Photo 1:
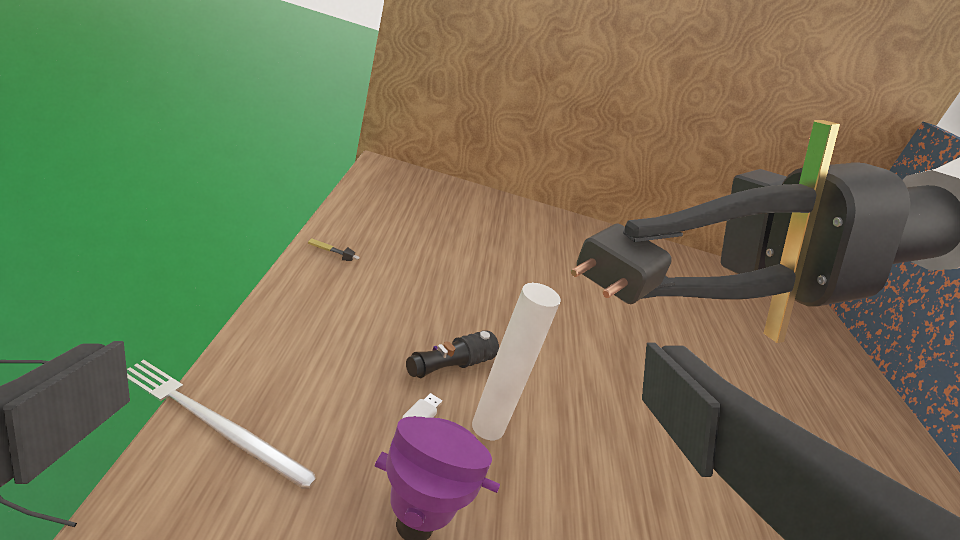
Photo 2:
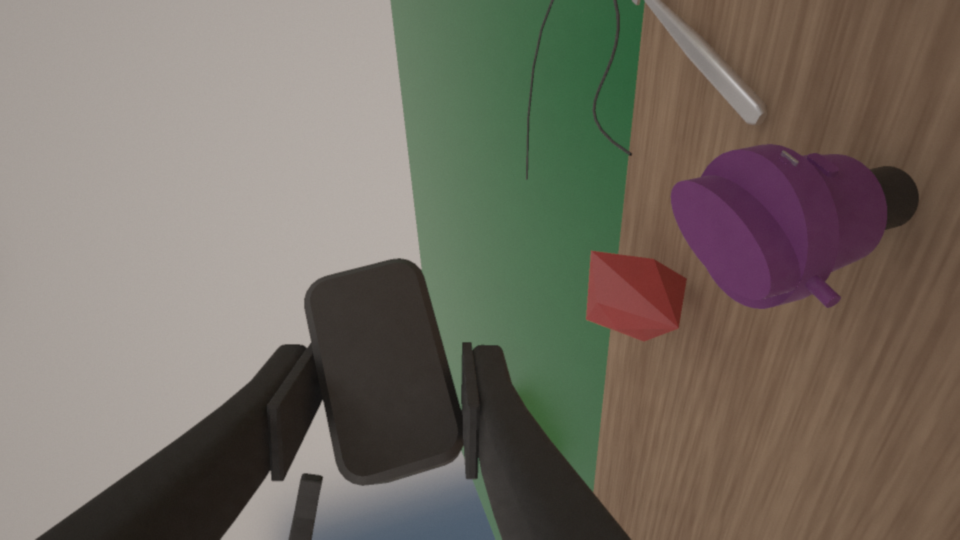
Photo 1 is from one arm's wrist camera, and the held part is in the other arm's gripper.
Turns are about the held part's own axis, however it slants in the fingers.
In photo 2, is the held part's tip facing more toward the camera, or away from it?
Away

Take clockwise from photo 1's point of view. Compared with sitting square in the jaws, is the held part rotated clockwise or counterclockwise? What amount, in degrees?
Clockwise, 16°

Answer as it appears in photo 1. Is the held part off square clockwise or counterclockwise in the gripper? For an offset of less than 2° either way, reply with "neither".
Clockwise

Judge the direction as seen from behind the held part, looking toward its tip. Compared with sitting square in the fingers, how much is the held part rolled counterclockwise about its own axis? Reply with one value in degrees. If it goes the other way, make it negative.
16

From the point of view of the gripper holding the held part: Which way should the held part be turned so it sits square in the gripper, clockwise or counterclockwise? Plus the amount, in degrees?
Clockwise, 16°
